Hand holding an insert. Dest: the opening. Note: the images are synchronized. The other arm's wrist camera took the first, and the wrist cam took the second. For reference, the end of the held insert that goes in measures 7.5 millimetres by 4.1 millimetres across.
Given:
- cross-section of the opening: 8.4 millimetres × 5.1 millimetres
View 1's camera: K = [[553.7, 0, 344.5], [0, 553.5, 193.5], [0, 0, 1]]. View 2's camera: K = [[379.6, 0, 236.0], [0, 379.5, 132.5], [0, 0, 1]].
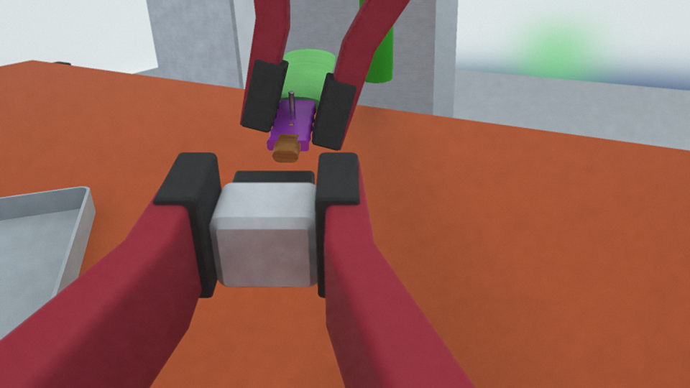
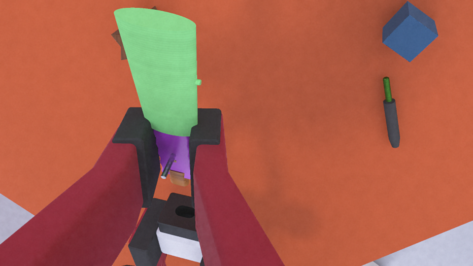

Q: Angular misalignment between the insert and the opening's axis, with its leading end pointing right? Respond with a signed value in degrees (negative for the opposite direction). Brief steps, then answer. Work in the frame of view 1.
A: Leading end at (285, 156)
50 mm back along its center line: (304, 79)
If it were straight, that would be at (298, 90)
The difference has a component of 4.0 px right
At about 2.87 px/mm, that's 4.0 / 2.87 = 1.4 mm
Its rear end leans asin(1.4 / 50) = 2° that way, so its leading end points left
Final answer: -2
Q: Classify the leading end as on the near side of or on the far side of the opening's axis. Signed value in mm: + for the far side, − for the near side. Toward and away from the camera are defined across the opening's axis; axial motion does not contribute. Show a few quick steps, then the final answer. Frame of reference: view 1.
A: View 1: leading end at (285, 156), opening at (276, 197)
View 2: leading end at (180, 180), opening at (185, 211)
Let g be the gap along the axis, d the offset away from view 1's camera, and s the offset to the right in view 1
s ≈ 0.1 mm
In view 1 it looks 11.5 mm out along the axis: 0.54 g - 0.84 d = 11.5
In view 2 it looks 11.3 mm out along the axis: 0.55 g + 0.81 d - 0.22 s = 11.3
Solving: g = 20.9 mm, d = -0.2 mm
Final answer: -0.2
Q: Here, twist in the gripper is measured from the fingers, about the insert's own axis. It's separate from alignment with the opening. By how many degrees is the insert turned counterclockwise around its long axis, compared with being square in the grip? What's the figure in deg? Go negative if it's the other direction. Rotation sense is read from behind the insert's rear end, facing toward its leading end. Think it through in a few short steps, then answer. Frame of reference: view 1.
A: Across its leading end, its midline runs from (271, 156) to (298, 157)
Square in the fingers, that would run from (272, 153) to (298, 160)
So it's rolled about 15° clockwise
Final answer: -15
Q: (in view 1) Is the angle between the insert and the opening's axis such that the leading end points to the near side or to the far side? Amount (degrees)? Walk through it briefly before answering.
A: Leading end at (285, 156)
50 mm back along its center line: (304, 79)
If it were straight, that would be at (298, 90)
The difference has a component of 13.1 px to the near side
At about 2.7 px/mm, that's 13.1 / 2.7 = 4.9 mm
Its rear end leans asin(4.9 / 50) = 6° that way, so its leading end points to the far side
Final answer: 6° to the far side
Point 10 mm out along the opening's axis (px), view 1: (280, 177)
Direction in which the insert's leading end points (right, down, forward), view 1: [-0.05, 0.60, -0.80]
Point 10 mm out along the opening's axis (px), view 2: (183, 197)
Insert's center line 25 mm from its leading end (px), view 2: (173, 138)
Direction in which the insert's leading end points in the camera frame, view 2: [-0.03, 0.63, 0.78]
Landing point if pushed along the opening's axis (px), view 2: (185, 212)
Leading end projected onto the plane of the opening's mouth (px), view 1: (277, 196)
